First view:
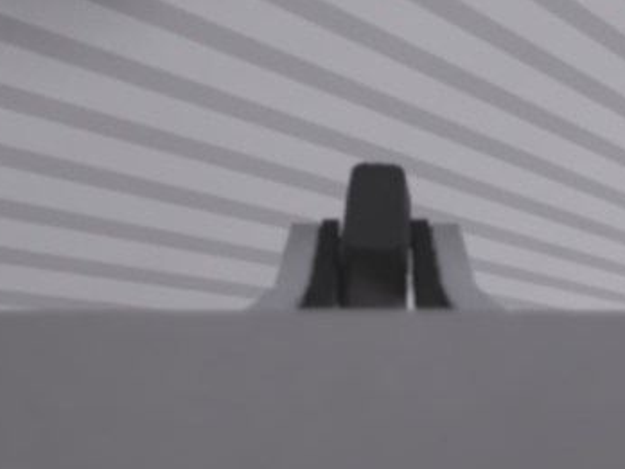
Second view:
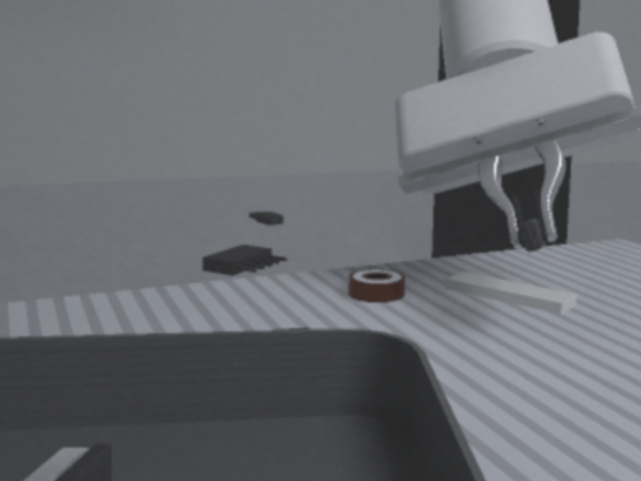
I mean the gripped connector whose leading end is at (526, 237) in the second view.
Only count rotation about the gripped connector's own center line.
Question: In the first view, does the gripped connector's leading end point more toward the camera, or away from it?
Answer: Away

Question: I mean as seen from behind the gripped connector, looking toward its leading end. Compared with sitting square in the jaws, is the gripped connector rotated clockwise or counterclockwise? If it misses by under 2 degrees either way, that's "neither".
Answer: Clockwise

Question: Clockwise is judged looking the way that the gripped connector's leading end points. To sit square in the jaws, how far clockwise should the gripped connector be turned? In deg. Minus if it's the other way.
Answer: -4

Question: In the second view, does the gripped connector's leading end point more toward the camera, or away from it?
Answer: Toward
